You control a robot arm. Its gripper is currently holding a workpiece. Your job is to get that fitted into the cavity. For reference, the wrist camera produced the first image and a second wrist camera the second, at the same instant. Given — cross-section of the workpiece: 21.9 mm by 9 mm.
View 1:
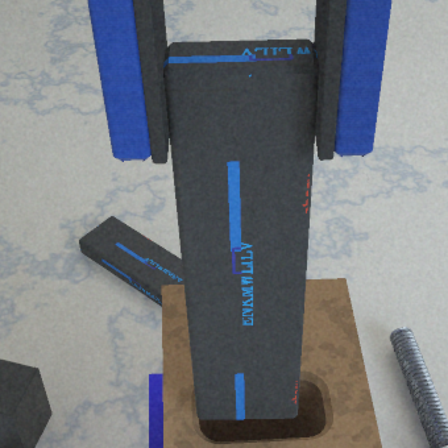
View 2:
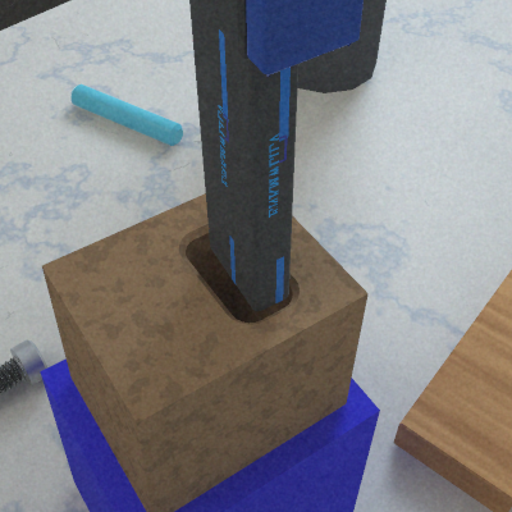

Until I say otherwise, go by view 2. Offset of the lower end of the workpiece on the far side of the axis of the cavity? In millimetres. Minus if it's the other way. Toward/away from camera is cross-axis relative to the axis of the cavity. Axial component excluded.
-2.5

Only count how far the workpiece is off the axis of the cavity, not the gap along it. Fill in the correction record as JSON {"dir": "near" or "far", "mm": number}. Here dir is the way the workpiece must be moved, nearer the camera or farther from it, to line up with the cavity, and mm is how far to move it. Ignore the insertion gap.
{"dir": "far", "mm": 2.5}

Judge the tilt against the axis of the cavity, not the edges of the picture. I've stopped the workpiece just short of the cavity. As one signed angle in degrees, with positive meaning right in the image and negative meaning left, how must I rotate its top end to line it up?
2°

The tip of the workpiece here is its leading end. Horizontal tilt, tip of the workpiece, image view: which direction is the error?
Right

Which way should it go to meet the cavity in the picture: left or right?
Left

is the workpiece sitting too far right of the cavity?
yes

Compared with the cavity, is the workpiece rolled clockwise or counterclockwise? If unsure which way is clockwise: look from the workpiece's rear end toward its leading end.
Clockwise

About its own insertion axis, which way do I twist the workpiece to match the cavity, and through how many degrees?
Counterclockwise, through 4 degrees.

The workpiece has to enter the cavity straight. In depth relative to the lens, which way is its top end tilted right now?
Toward the lens

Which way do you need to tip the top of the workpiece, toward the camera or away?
away
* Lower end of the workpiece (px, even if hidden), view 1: (247,404)
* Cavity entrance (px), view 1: (261,406)
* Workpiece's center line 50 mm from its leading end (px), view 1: (243,230)
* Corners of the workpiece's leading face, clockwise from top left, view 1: (201,391), (292,390), (294,417), (200,419)
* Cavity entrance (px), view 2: (237,267)
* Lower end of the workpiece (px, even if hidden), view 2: (248,271)
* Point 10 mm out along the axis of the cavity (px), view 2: (238,238)
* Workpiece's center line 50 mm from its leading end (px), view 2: (244,102)
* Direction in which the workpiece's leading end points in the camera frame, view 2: [0.02, 0.68, 0.73]
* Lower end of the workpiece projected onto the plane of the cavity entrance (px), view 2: (248,276)
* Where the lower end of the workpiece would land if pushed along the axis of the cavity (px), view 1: (246,409)
